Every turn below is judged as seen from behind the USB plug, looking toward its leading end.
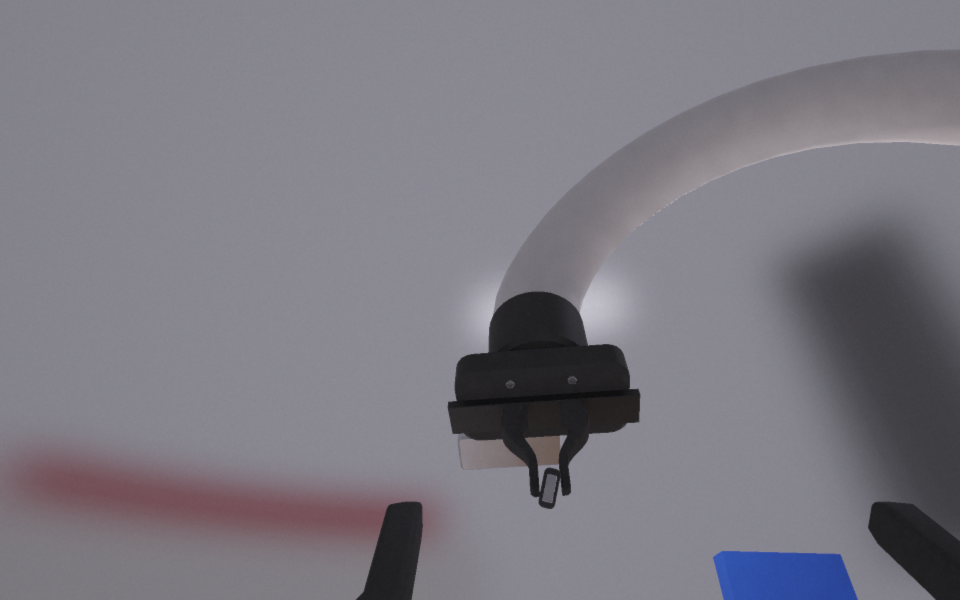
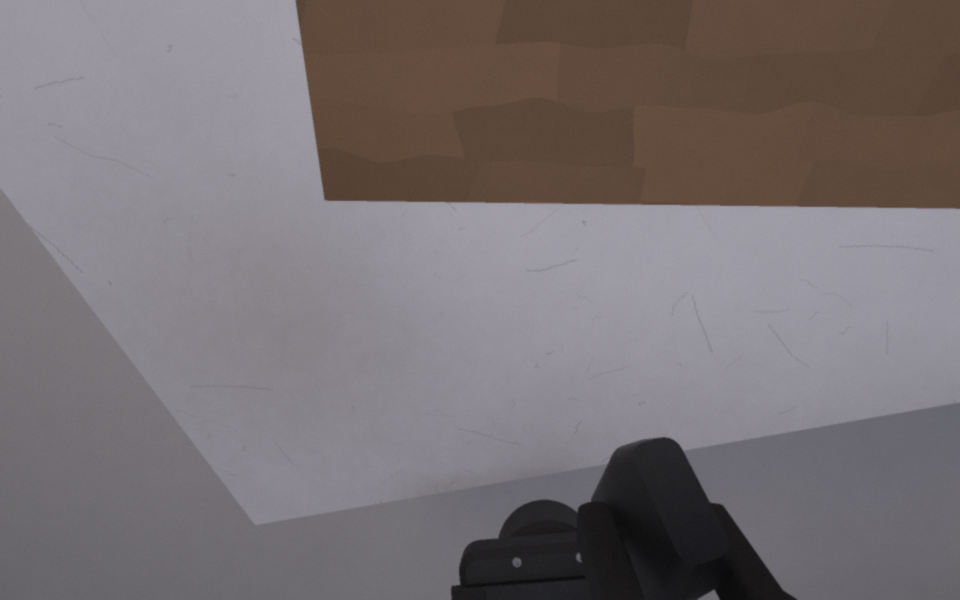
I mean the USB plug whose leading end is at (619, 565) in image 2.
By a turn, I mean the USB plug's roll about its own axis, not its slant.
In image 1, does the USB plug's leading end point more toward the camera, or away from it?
Toward
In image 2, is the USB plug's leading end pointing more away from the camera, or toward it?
Away
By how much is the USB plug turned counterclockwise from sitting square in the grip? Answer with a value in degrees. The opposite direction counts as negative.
16.6
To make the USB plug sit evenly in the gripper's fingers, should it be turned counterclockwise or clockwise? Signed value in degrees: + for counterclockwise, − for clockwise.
-16.6
